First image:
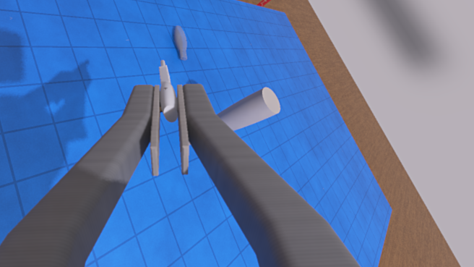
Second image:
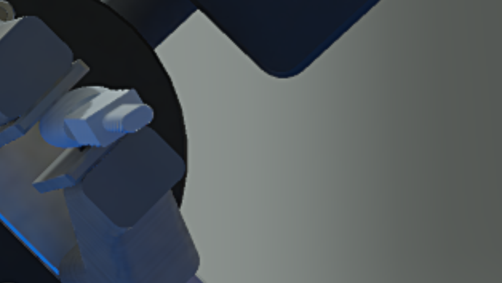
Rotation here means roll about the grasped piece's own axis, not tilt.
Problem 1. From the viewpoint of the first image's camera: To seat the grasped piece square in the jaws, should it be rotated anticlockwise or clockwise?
Clockwise
